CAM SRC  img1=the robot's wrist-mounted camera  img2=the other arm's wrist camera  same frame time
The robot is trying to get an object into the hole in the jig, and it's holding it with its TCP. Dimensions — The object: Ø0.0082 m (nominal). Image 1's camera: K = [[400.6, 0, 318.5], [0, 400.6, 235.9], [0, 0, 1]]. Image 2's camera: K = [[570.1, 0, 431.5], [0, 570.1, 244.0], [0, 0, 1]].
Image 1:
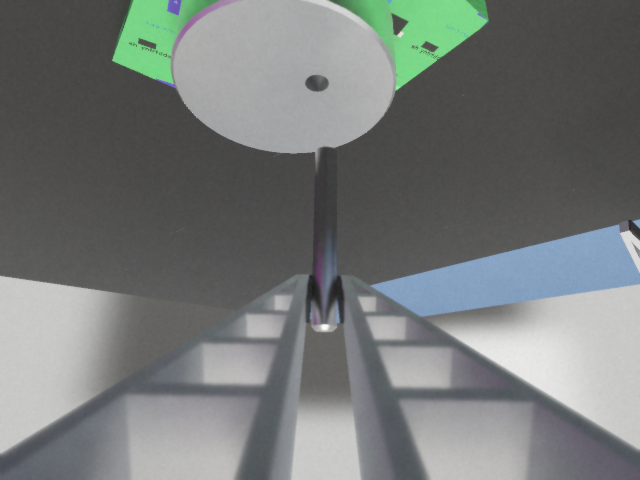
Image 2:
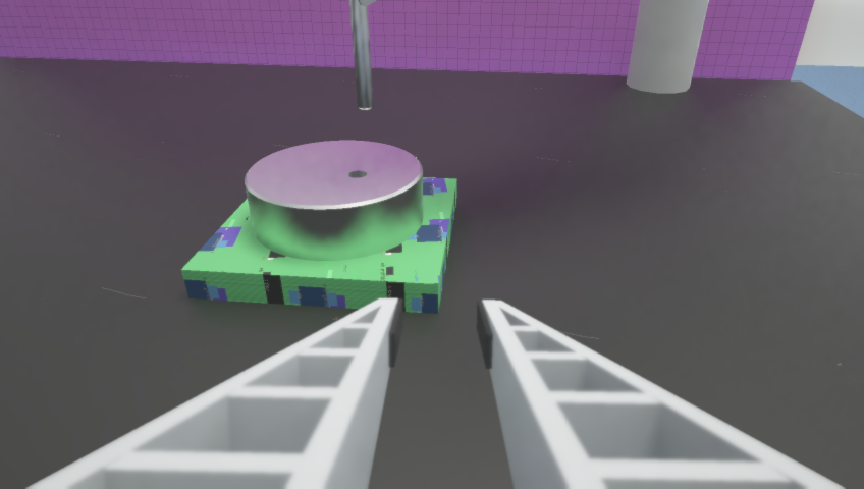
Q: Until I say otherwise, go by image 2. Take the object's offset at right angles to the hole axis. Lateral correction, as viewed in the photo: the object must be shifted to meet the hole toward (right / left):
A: Left

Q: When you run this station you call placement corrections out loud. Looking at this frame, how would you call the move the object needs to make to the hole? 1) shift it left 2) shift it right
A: 1

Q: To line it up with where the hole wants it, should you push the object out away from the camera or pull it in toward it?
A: Push out

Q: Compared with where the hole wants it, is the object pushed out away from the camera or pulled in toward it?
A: Pulled in

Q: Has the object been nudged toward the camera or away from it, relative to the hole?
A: Toward it
